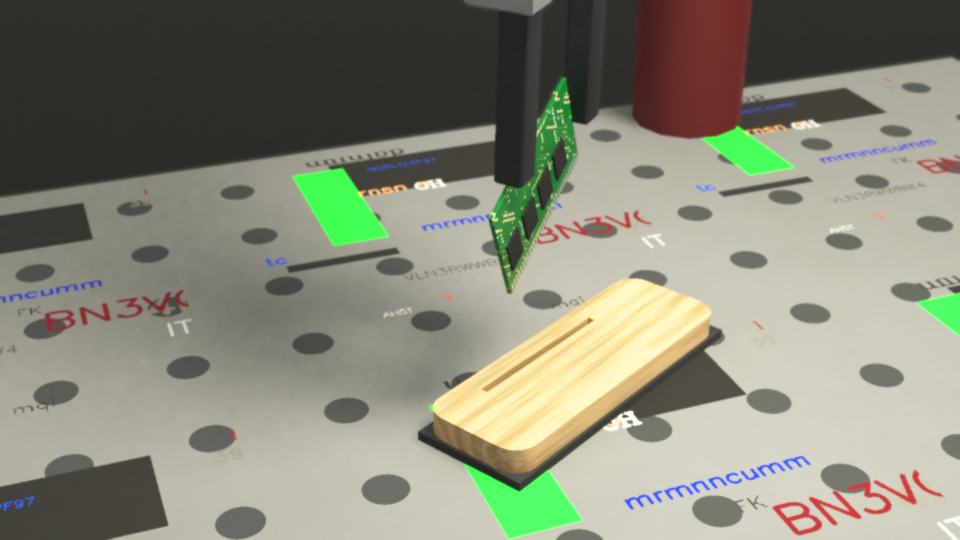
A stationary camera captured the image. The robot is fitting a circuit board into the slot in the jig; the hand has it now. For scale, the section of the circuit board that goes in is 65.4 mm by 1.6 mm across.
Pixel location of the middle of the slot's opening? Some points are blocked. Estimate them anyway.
(540, 352)
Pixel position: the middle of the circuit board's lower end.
(544, 223)
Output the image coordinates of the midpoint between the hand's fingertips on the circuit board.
(548, 147)
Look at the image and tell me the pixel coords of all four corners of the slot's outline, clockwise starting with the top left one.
(480, 388), (588, 316), (594, 319), (487, 391)
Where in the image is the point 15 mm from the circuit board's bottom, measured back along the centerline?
(538, 197)
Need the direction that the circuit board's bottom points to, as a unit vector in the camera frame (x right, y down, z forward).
[0.16, 0.58, 0.80]
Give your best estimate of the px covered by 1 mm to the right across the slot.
2.6
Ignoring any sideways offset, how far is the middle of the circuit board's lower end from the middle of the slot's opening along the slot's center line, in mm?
55.3 mm
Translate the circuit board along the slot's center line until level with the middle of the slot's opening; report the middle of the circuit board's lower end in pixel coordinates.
(540, 352)
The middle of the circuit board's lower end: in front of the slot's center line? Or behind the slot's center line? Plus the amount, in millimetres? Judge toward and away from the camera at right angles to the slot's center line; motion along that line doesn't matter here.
behind, 0.4 mm
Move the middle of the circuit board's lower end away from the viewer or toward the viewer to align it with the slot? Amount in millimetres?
toward, 0.4 mm
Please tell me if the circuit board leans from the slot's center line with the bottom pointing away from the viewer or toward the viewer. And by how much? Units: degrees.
away, 25°
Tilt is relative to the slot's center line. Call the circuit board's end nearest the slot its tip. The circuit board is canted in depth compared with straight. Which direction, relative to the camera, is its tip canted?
Away from the camera
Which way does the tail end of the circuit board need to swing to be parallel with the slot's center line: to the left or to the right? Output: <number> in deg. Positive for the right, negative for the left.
8
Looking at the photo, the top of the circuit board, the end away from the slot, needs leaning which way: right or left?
right
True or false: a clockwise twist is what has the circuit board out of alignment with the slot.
False
